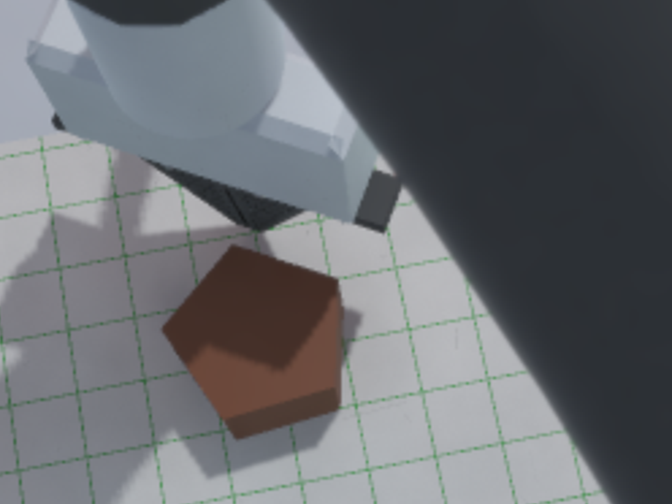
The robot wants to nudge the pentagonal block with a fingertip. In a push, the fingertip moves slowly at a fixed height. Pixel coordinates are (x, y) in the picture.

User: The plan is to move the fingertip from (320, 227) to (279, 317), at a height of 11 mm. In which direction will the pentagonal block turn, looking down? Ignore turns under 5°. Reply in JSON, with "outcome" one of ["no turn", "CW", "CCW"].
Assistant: {"outcome": "no turn"}
